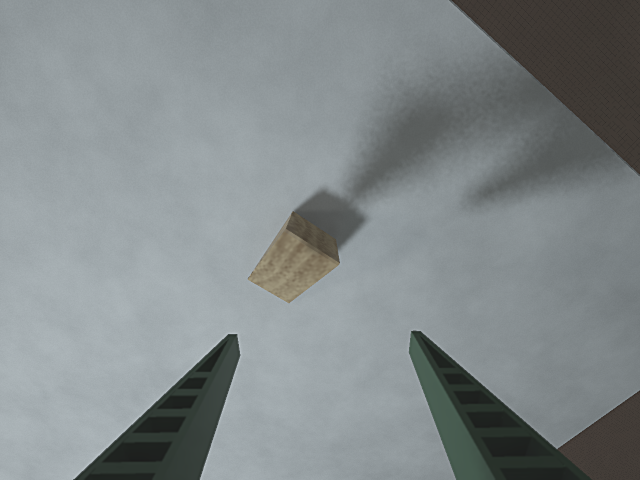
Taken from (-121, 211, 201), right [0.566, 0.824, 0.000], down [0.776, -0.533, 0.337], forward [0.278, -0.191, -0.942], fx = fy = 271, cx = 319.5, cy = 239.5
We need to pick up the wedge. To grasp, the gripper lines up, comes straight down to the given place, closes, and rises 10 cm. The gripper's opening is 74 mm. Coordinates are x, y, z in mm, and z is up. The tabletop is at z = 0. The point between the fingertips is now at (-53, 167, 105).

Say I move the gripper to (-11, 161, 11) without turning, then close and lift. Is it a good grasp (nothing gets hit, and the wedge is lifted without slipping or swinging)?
No

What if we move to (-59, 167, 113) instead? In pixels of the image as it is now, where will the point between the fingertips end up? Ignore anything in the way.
(315, 346)

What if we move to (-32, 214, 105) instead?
(445, 324)

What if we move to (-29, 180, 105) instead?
(379, 364)

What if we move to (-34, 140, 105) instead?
(300, 396)
